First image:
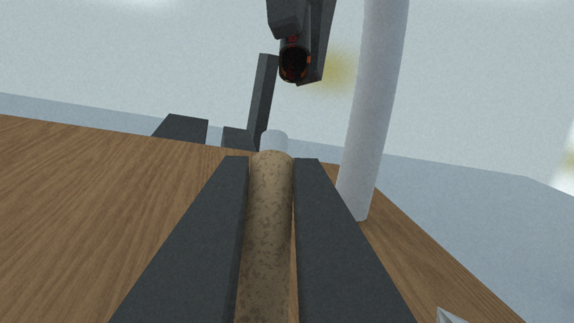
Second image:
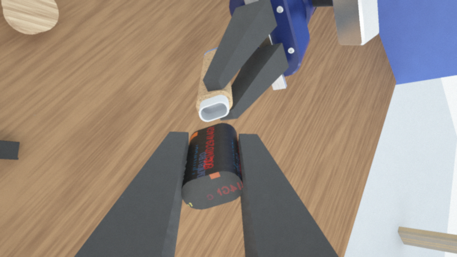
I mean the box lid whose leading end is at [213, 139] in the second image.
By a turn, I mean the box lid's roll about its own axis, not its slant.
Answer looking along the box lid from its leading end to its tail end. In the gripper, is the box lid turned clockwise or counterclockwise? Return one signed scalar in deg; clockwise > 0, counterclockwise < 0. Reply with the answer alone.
22
